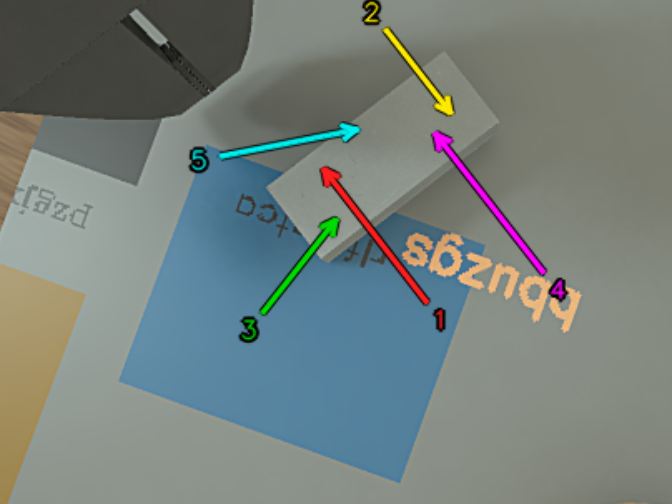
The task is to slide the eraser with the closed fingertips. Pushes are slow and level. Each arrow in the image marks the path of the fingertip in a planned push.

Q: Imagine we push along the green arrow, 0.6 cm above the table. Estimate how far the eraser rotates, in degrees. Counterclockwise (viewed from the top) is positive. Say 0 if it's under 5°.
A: 0
